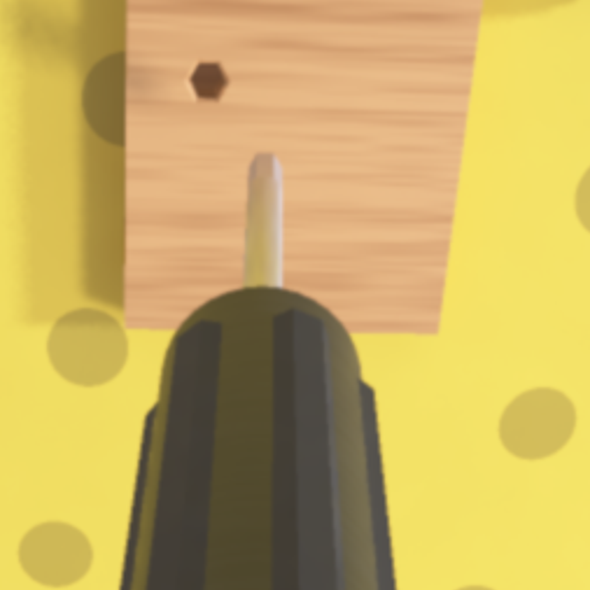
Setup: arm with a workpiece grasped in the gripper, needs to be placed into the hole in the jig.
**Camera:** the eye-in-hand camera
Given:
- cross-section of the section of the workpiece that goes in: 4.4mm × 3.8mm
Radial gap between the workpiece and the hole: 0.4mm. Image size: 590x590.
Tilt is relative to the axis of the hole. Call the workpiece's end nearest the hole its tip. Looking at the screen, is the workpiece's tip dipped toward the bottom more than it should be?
No
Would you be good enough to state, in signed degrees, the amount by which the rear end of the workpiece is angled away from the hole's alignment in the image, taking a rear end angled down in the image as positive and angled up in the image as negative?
+3°
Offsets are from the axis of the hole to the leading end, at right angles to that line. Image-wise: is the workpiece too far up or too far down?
Too far down
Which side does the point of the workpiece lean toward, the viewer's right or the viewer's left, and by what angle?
The viewer's right, 5°
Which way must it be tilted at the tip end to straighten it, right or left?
left
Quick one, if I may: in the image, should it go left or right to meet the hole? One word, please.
left
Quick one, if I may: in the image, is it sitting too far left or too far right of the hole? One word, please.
right
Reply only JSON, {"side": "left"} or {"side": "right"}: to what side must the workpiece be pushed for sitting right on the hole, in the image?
{"side": "left"}
